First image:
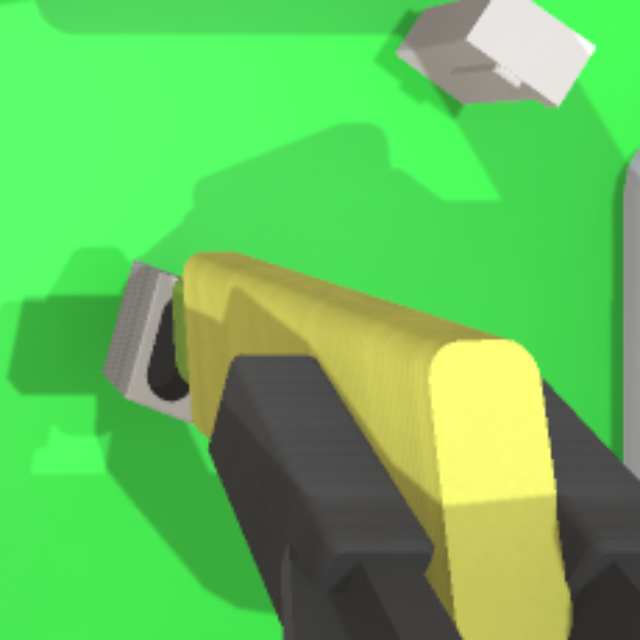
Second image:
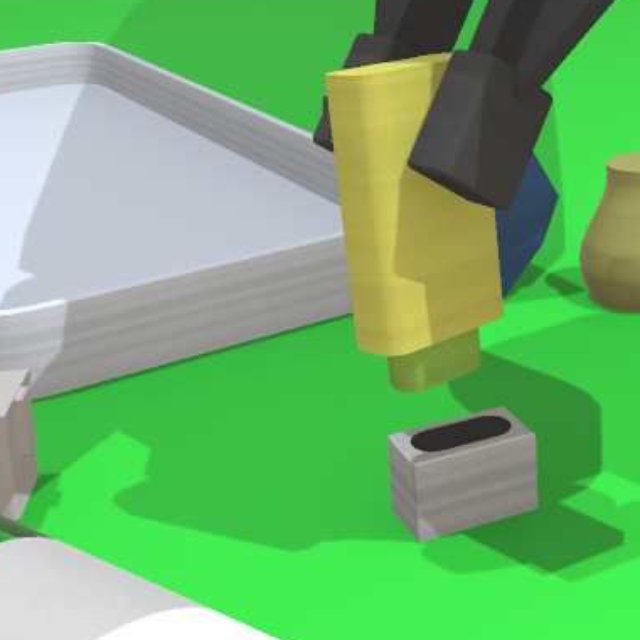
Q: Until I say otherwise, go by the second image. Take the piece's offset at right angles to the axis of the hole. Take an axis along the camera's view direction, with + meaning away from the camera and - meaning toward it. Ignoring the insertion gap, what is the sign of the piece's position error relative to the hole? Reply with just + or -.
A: -

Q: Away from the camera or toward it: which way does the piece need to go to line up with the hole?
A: away

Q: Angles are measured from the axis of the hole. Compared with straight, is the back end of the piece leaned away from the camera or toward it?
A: Away from the camera

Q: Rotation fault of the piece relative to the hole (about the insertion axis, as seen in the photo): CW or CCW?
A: CCW

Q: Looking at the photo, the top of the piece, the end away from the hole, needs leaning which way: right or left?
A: right

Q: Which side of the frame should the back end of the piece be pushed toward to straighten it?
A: Right

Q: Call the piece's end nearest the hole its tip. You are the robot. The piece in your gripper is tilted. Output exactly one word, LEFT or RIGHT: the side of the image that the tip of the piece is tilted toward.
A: RIGHT

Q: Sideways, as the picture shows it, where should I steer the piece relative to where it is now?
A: Further right
